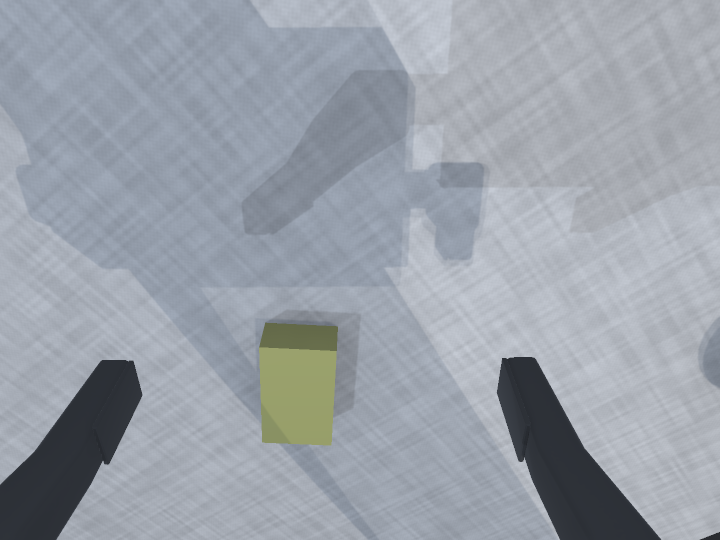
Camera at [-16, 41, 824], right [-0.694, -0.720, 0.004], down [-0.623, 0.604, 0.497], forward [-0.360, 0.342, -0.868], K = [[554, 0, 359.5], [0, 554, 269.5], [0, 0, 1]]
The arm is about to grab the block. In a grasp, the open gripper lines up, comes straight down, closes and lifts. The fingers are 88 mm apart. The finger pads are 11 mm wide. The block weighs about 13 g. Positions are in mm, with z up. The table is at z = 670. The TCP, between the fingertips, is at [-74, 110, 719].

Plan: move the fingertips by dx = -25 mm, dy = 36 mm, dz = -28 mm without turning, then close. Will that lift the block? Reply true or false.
false

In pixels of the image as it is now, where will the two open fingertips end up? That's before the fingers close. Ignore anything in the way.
[167, 421] and [437, 419]

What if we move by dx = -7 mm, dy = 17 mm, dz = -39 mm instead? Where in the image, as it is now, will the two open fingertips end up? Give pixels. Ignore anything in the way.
[166, 338] and [441, 336]

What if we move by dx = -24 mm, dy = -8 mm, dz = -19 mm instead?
[250, 364] and [559, 362]

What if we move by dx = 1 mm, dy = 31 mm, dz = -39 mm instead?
[121, 346] and [393, 345]

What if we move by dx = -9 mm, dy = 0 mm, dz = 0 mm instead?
[169, 398] and [521, 395]

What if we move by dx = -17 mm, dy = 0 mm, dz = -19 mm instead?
[213, 366] and [520, 364]

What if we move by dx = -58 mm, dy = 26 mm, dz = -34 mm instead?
[266, 443] and [517, 441]

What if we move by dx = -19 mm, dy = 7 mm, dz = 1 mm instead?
[182, 433] and [521, 430]

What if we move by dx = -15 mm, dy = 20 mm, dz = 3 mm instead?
[140, 457] and [476, 455]
